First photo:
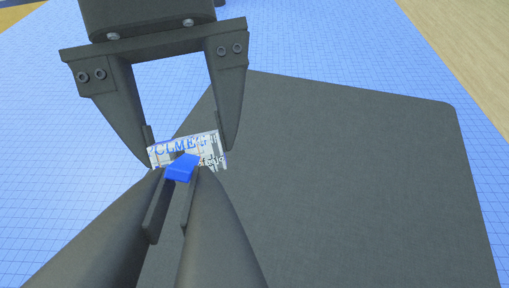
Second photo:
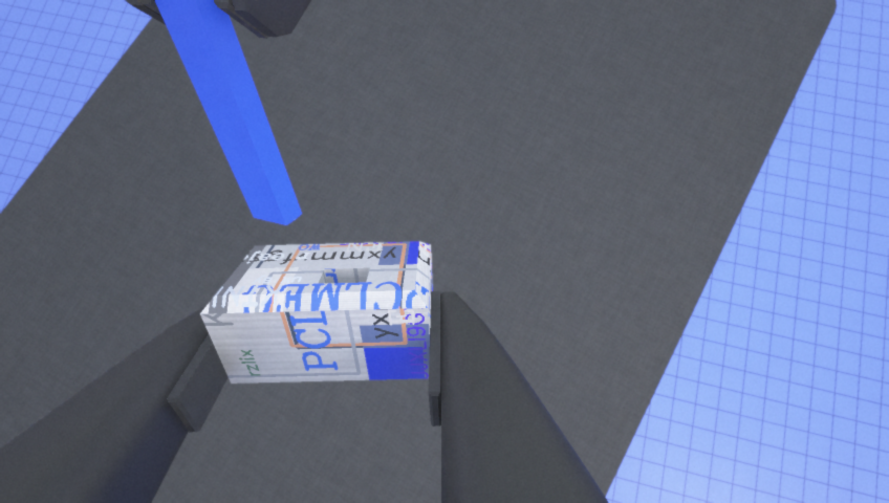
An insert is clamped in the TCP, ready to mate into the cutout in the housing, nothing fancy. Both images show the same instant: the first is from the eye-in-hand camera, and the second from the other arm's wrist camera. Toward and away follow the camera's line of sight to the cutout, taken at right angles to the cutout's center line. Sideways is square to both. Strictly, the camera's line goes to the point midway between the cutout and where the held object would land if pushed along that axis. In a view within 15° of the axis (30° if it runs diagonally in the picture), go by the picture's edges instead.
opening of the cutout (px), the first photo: (177, 155)
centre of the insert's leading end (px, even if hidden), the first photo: (192, 158)
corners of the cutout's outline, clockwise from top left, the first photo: (168, 153), (184, 149), (186, 157), (170, 161)
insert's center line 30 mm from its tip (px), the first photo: (182, 169)
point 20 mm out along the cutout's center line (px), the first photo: (167, 166)
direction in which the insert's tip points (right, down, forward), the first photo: [-0.16, -0.07, 0.98]
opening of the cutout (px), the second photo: (344, 275)
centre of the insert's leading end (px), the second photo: (278, 217)
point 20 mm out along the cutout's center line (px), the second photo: (323, 163)
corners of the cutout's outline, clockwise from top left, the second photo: (324, 269), (370, 267), (366, 282), (317, 283)
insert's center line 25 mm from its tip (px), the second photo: (207, 45)
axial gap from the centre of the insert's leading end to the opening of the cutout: 11 mm
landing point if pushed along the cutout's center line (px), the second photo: (294, 274)
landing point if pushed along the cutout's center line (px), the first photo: (195, 152)
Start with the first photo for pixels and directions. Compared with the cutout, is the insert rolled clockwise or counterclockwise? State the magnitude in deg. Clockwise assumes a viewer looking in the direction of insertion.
clockwise, 27 degrees
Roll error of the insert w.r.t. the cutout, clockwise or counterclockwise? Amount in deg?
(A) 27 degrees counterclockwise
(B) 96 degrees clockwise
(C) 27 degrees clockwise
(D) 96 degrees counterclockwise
C
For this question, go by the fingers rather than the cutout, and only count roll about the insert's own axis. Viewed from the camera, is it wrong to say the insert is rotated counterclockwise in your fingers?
Yes
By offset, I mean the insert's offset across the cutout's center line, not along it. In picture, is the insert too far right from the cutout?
Yes
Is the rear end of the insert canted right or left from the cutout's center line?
right
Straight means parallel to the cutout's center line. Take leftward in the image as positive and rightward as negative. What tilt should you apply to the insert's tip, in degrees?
-3°
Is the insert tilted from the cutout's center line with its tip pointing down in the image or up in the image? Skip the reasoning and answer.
down
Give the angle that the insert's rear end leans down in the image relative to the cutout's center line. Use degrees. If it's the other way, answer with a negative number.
-6
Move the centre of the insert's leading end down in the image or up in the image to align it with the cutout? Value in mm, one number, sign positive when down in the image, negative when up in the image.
1
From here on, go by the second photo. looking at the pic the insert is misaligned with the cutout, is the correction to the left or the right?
to the right
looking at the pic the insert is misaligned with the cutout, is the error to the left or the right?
to the left
